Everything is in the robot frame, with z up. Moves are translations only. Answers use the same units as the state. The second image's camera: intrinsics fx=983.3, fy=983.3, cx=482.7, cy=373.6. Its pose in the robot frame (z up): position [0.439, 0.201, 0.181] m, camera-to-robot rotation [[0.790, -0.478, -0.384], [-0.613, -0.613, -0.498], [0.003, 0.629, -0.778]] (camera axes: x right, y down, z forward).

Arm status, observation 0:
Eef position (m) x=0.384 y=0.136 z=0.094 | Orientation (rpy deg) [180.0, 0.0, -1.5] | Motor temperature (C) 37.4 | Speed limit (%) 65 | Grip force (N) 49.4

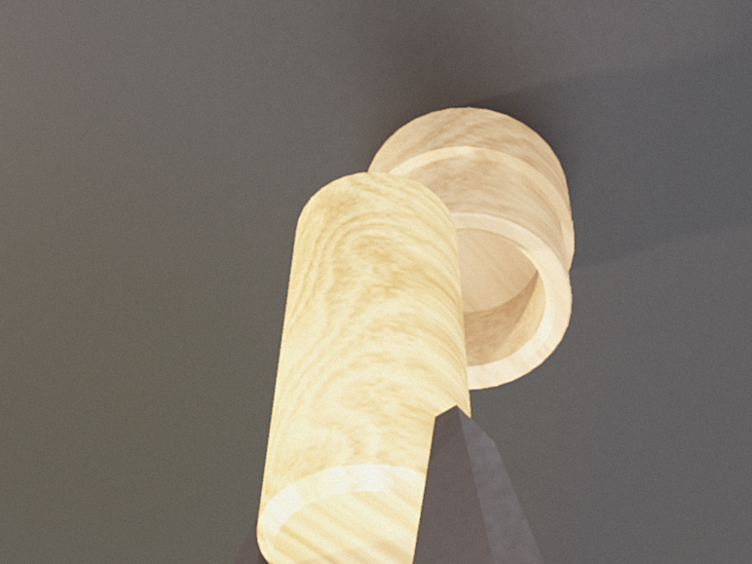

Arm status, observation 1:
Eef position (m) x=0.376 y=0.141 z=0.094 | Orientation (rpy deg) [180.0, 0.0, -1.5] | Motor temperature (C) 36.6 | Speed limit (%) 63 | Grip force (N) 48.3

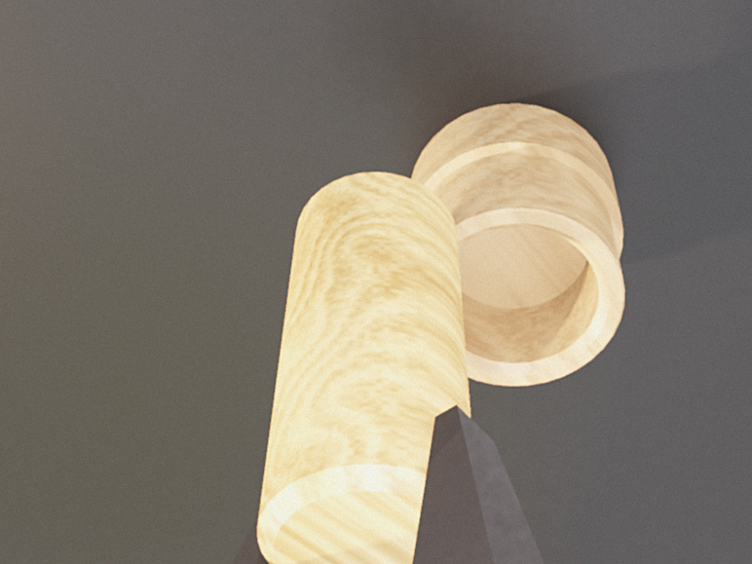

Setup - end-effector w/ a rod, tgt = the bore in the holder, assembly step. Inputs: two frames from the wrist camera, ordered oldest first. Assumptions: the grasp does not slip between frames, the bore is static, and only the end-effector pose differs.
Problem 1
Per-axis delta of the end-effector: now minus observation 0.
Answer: x=-0.008 y=0.005 z=0.000
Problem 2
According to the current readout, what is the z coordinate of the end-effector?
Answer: 0.094 m
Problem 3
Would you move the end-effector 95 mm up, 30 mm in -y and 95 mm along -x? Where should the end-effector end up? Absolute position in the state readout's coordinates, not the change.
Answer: x=0.281 y=0.111 z=0.189
